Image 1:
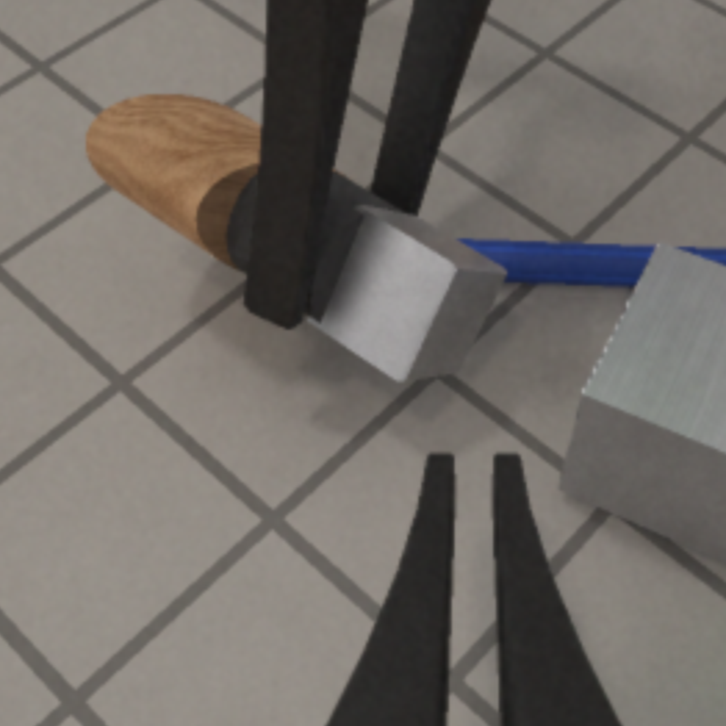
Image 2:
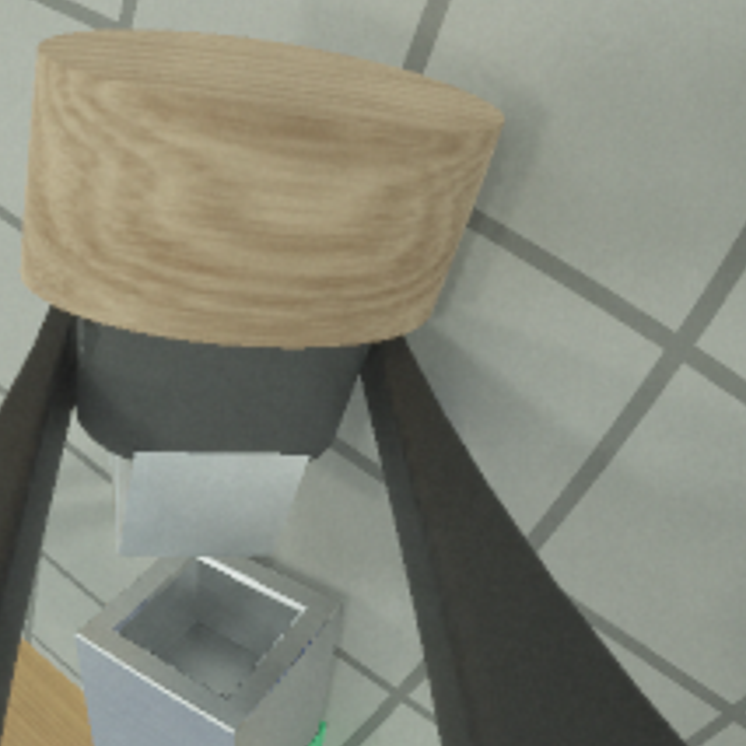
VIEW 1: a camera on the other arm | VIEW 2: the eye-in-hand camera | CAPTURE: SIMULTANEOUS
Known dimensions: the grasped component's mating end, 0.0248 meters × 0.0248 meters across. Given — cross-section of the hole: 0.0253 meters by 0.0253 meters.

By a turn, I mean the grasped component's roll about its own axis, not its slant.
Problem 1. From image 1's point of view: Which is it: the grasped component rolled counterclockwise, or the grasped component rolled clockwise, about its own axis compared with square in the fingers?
clockwise
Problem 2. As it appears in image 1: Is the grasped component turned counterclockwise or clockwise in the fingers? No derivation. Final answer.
clockwise
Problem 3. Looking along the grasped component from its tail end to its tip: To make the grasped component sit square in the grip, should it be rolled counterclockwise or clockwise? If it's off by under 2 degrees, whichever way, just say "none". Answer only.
clockwise
